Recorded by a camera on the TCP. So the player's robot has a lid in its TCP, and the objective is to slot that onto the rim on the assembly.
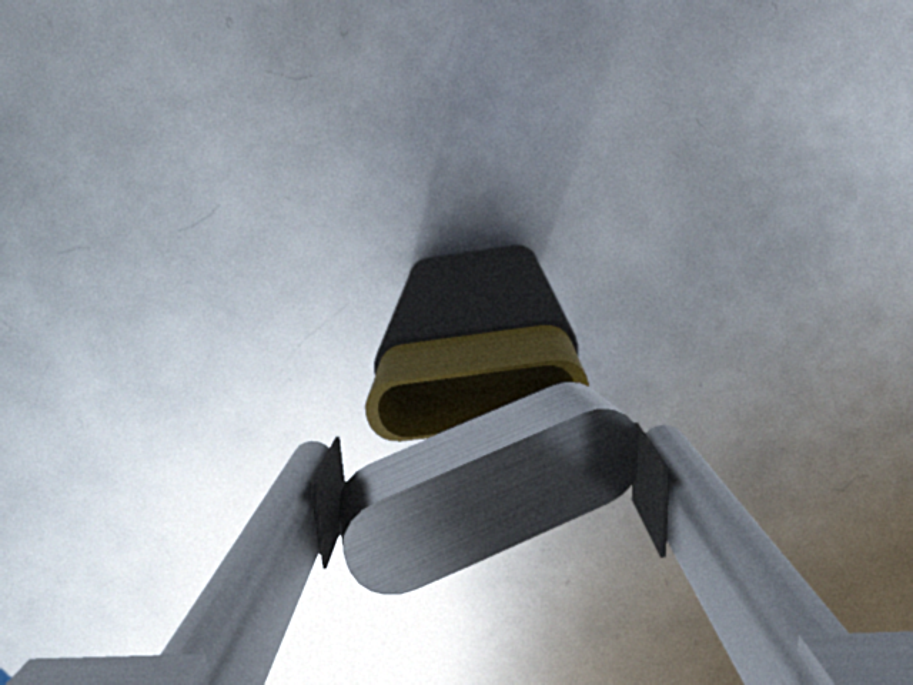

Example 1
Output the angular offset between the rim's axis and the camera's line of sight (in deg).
26

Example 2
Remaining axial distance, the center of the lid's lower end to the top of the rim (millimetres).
22.6 mm

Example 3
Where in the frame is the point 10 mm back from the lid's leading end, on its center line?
(492, 491)

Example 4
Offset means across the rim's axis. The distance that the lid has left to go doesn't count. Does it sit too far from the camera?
Yes.

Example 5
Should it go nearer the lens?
Yes

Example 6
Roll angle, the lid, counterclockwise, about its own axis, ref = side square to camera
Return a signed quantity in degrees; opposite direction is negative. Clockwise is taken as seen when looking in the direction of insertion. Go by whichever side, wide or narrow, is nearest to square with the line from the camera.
-9

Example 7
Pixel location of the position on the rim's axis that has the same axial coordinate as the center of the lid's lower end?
(477, 453)

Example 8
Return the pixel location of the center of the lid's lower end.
(478, 465)

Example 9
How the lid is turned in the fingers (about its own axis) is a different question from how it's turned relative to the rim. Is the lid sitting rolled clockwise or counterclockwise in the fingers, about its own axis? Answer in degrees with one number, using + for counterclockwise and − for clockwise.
15

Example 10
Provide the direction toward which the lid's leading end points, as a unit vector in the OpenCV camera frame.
[-0.23, -0.27, 0.93]

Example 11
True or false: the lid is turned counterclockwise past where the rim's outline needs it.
True

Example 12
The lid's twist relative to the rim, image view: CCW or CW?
CCW

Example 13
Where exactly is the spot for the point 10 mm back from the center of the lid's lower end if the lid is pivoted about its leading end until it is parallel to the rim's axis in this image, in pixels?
(478, 495)

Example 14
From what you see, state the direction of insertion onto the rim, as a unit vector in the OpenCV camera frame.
[0.02, -0.34, 0.94]

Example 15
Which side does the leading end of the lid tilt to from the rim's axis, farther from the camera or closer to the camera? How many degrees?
3° farther

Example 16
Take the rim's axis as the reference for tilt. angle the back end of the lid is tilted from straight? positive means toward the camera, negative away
+3°

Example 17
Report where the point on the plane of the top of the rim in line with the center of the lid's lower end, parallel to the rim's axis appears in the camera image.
(476, 412)

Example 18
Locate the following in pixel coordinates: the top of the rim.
(476, 402)

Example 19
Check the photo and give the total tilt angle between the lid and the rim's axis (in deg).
15
